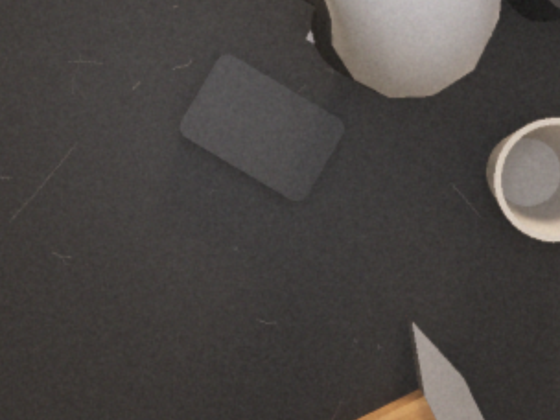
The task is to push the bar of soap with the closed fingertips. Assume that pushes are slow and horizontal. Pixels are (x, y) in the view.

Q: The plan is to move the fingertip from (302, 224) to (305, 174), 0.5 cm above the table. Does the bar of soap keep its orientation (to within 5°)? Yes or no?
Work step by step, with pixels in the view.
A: In the view, it goes mostly up.
The center of mass is at (261, 127).
The push's line passes right of the center of mass.
Pushing up, right of the center of mass, turns it counterclockwise.
Answer: No
